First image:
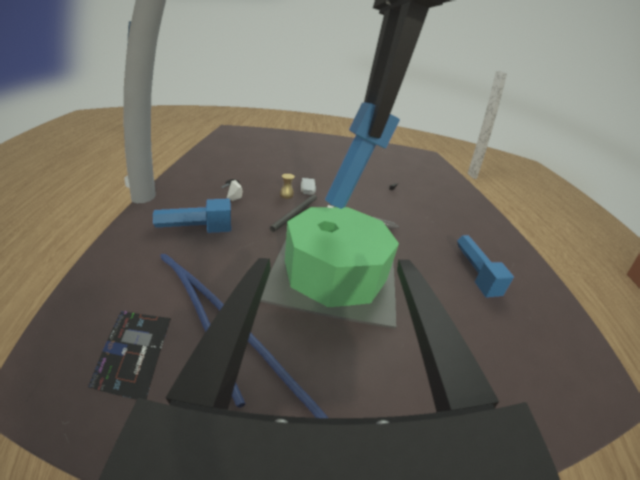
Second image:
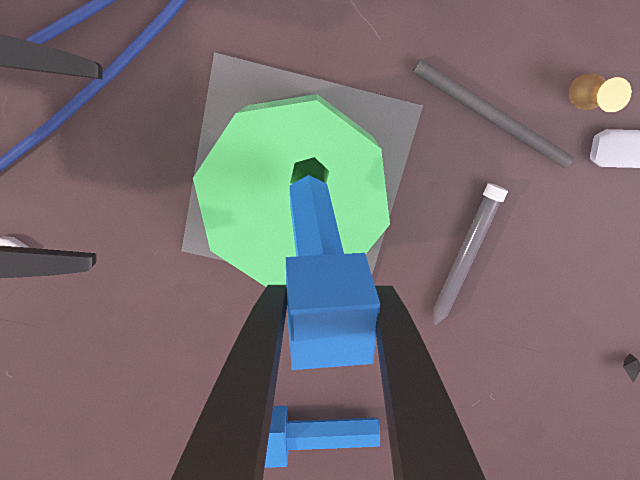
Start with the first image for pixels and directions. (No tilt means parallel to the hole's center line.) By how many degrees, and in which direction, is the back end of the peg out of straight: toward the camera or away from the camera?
10°, away from the camera
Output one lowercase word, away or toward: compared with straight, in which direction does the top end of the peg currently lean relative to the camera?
away
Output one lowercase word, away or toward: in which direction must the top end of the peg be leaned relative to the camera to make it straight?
toward
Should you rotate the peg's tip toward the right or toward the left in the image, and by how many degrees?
Toward the right, 16°
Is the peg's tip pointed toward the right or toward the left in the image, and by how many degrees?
Toward the left, 16°
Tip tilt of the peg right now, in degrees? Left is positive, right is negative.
+16°
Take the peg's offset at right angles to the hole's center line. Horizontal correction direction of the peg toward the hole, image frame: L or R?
L
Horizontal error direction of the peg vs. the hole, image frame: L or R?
R
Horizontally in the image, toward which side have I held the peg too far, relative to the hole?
The right.
